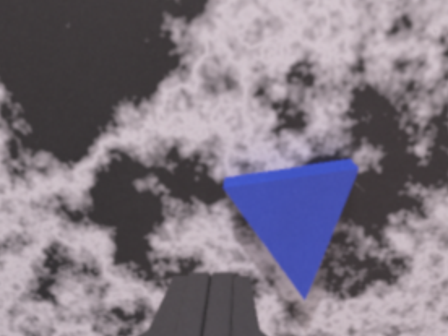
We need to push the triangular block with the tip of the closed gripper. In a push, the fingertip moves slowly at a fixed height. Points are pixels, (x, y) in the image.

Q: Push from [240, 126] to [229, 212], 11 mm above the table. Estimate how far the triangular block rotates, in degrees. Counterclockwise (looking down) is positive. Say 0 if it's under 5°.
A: 34
